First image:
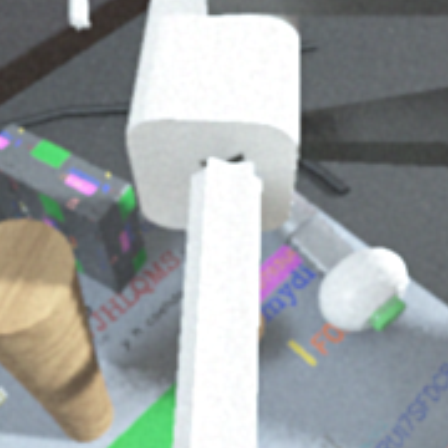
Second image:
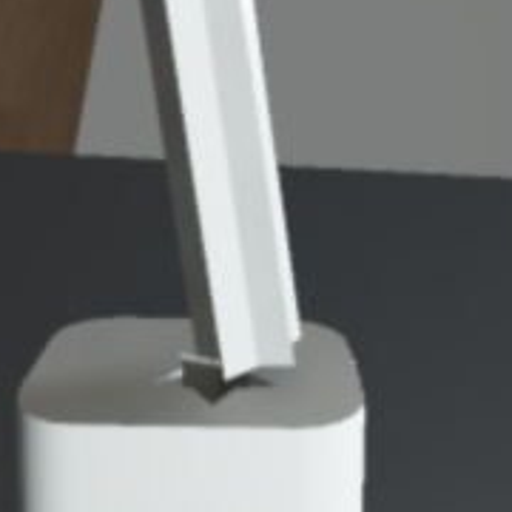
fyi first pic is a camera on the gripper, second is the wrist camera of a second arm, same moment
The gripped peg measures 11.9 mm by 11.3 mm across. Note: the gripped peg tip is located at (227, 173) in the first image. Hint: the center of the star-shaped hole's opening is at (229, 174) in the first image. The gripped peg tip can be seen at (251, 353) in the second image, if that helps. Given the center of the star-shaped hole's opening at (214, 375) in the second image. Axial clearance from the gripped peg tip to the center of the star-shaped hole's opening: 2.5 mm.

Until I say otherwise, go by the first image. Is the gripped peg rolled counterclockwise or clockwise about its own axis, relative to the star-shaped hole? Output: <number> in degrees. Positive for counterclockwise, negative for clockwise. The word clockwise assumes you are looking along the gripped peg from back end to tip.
-26
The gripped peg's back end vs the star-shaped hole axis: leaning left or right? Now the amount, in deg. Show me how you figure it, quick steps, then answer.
Tip at (227, 173)
30 mm back along its center line: (219, 351)
If it were straight, that would be at (215, 342)
The difference has a component of 5.4 px right
At about 6.7 px/mm, that's 5.4 / 6.7 = 0.8 mm
Its back end leans asin(0.8 / 30) = 2° that way, so its tip points left
Answer: Right, 2°
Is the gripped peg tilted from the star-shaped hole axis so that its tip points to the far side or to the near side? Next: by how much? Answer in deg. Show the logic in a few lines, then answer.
If it were straight, the gripped peg would be seen about 56° from end-on
It's seen about 65° from end-on
Its back end leans 65 - 56 = 9° to the far side, so its tip points to the near side
Answer: Near side, 9°
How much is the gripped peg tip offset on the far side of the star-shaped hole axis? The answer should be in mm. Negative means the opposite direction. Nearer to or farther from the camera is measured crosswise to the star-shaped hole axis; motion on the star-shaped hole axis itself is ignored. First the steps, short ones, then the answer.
The first image: tip at (227, 173), star-shaped hole at (229, 174)
The second image: tip at (251, 353), star-shaped hole at (214, 375)
Let g be the gap along the axis, d the offset away from the first image's camera, and s the offset to the right in the first image
s ≈ -0.4 mm
In the first image it looks -0.2 mm out along the axis: 0.83 g + 0.56 d = -0.2
In the second image it looks 4.1 mm across the axis (right is positive): -1.0 d - 0.09 s = 4.1
Solving: g = 2.5 mm, d = -4.1 mm
Answer: -4.1
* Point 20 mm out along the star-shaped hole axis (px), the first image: (222, 276)
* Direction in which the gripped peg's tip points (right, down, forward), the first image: [0.02, -0.89, 0.46]
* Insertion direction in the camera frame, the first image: [0.04, -0.81, 0.59]
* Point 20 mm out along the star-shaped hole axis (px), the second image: (215, 196)
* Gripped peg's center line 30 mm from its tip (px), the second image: (211, 84)
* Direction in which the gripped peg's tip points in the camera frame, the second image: [0.15, 0.98, 0.11]
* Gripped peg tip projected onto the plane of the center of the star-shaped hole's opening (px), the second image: (251, 375)
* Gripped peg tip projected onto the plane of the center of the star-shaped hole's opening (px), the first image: (228, 161)
